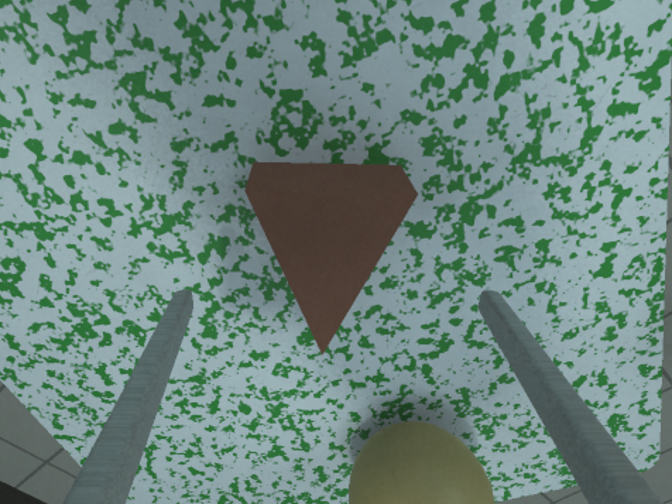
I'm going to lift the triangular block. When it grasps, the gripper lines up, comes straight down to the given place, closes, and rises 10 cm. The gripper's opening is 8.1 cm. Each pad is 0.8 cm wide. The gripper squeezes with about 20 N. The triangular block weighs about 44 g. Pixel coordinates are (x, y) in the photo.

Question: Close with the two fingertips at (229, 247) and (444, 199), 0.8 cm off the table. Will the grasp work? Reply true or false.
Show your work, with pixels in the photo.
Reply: Way in: clear.
The fingers overlap it by 1.9 cm from their tips.
Width at the pads: 4.0 cm
Once gripped, the pads press on it about 20° from head-on.
Weight: about 44 g
Center of mass: (326, 235), 0.3 cm horizontally from the middle of where it's gripped
The pads can hold that.
Answer: true
